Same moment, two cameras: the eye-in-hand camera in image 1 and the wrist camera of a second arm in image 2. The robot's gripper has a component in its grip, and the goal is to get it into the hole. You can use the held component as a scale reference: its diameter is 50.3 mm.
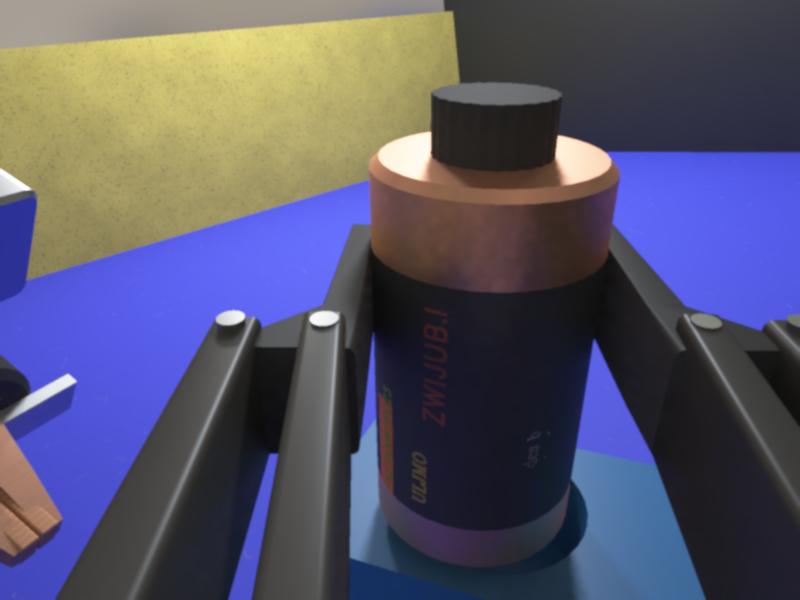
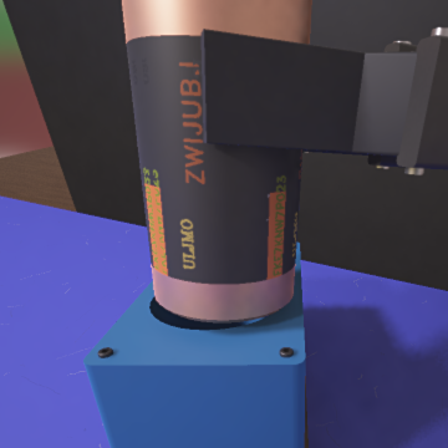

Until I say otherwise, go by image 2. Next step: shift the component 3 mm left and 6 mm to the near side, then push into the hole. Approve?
Not yet. That move goes the wrong way. Swing the component's back end 4 degrees left, pivoting on its leading end. Shift the component 3 mm left and 6 mm to the far side. Then guide it straight in.
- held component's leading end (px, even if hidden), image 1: (470, 494)
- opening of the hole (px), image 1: (491, 499)
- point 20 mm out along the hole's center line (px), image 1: (495, 440)
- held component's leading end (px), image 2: (226, 293)
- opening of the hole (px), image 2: (218, 297)
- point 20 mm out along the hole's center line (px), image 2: (213, 247)
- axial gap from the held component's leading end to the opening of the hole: 4 mm
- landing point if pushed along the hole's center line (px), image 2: (226, 302)
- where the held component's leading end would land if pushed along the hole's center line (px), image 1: (469, 504)

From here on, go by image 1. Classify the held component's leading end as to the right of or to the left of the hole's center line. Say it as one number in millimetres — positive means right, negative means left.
-6

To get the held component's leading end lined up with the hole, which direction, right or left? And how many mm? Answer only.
6 mm right

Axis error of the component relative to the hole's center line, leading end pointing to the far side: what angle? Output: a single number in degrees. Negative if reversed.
4

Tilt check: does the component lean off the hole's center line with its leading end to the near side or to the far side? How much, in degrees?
4 degrees to the far side
